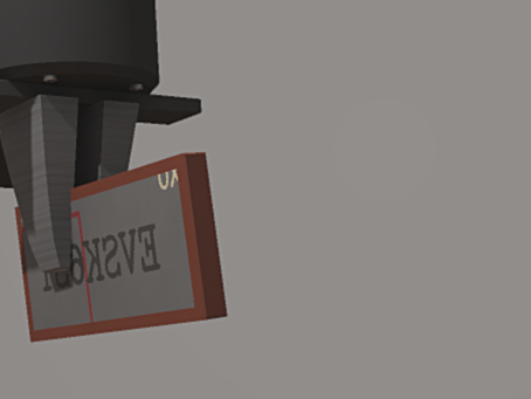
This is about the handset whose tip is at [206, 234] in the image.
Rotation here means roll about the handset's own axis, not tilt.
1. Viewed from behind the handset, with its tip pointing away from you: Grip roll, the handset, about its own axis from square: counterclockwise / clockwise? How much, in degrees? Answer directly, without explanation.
Clockwise, 5°
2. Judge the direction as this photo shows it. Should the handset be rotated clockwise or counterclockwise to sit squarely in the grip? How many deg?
Clockwise, 5°
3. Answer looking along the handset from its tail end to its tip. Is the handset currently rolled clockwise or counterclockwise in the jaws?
Clockwise
